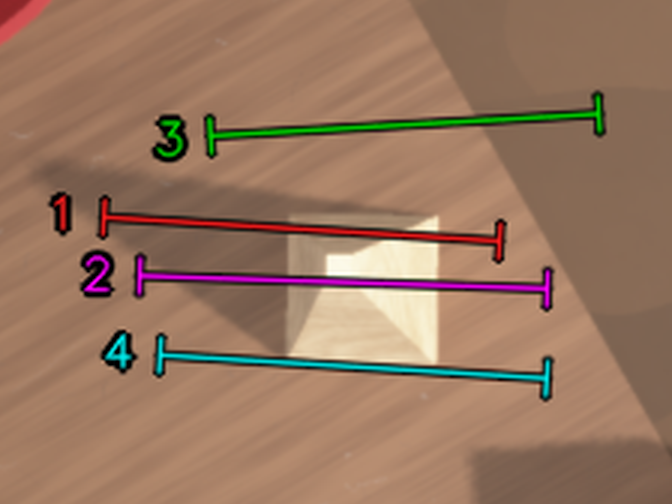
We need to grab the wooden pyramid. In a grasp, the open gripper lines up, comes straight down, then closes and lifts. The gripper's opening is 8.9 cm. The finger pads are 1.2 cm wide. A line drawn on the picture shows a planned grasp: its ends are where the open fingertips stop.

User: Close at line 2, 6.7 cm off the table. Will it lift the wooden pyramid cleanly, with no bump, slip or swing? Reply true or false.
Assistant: true
